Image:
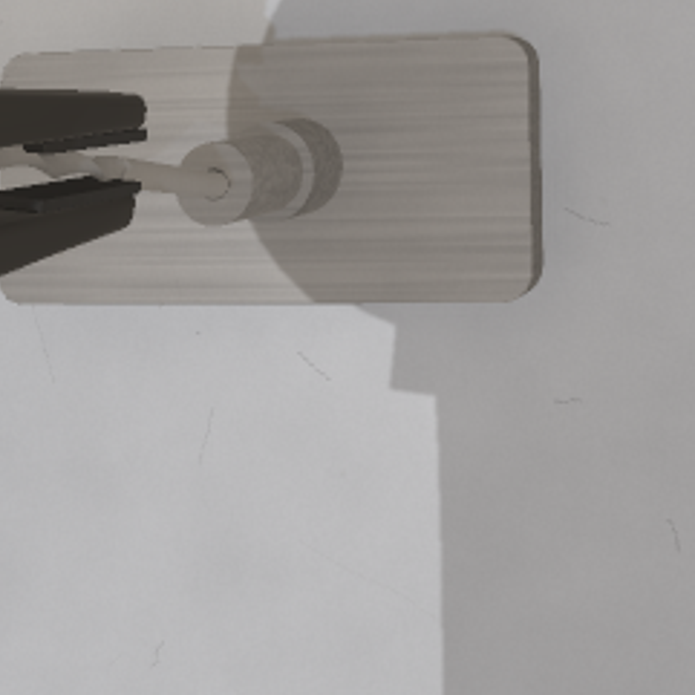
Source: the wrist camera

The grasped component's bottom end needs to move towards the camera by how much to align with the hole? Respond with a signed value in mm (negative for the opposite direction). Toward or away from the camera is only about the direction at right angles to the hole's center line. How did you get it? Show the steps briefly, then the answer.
Leading end at (217, 185), hole at (213, 184)
Gap along the axis ≈ 2.1 mm
Pushed straight in, it lands at (226, 184)
Its miss has a component of 12.1 px closer to the camera
Scale that way ≈ 5.67 px/mm
Offset = 12.1 / 5.67 = 2.1 mm
=> -2.1
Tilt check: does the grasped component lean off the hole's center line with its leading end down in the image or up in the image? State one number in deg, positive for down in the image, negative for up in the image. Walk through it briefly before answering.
Leading end at (217, 185)
30 mm back along its center line: (89, 167)
If it were straight, that would be at (75, 216)
The difference has a component of 45.0 px up in the image
At about 7.41 px/mm, that's 45.0 / 7.41 = 6.1 mm
Its tail end leans asin(6.1 / 30) = 12° that way, so its leading end points down in the image
=> 12
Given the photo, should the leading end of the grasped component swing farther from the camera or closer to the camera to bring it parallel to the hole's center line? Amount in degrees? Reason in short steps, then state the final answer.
Leading end at (217, 185)
30 mm back along its center line: (89, 167)
If it were straight, that would be at (75, 216)
The difference has a component of 16.7 px closer to the camera
At about 6.78 px/mm, that's 16.7 / 6.78 = 2.5 mm
Its tail end leans asin(2.5 / 30) = 5° that way, so its leading end points farther from the camera
=> Closer, 5°
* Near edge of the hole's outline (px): (228, 181)
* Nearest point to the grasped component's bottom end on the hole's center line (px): (205, 185)
